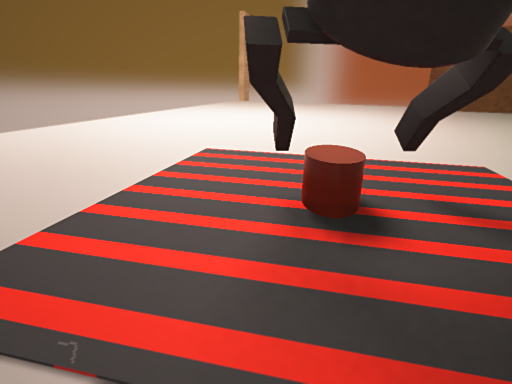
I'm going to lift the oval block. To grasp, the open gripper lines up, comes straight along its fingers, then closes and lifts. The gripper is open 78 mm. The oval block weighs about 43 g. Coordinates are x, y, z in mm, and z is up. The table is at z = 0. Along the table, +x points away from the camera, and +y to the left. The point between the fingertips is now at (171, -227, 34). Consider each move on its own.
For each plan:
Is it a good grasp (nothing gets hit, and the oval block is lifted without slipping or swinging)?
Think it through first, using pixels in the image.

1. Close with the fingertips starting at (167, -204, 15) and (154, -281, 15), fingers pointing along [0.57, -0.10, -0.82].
Open fingertips: (308, 167) and (429, 175)
Their height above the table: 15 mm
Way in: a finger hits the oval block at (304, 152).
Answer: No.

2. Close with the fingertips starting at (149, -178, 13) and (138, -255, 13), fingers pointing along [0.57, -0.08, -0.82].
Open fingertips: (272, 176) and (401, 184)
Their height above the table: 13 mm
Way in: clear.
The fingers overlap it by 28 mm from their tips.
Width at the pads: 35 mm
Once gripped, the pads press on it head-on.
Weight: about 43 g
Center of mass: (331, 177)
The pads can hold that.
Answer: Yes.

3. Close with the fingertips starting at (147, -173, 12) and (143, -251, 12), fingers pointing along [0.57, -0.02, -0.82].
Open fingertips: (264, 180) and (390, 184)
Their height above the table: 12 mm
Way in: clear.
The fingers overlap it by 30 mm from their tips.
Width at the pads: 35 mm
Once gripped, the pads press on it head-on.
Weight: about 43 g
Center of mass: (331, 177)
The pads can hold that.
Answer: Yes.
